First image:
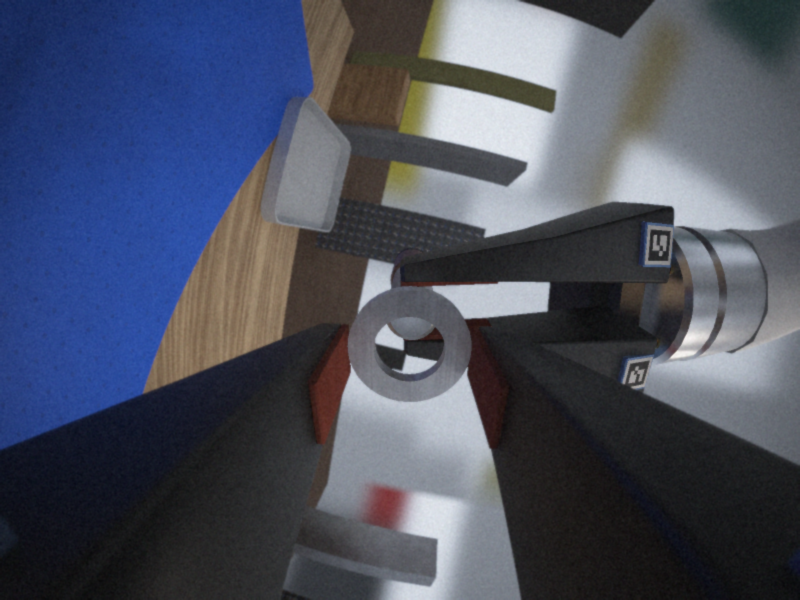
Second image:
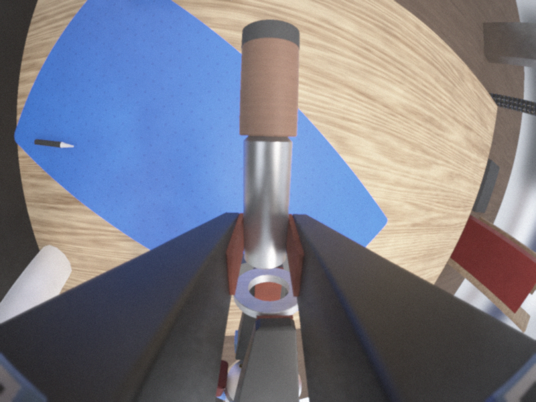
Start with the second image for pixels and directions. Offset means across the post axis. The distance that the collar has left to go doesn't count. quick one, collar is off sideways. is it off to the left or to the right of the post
to the right
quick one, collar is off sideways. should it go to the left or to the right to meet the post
to the left
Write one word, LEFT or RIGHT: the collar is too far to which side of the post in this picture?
RIGHT
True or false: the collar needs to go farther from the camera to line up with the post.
False
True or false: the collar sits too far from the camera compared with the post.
True
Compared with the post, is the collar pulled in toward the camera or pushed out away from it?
Pushed out
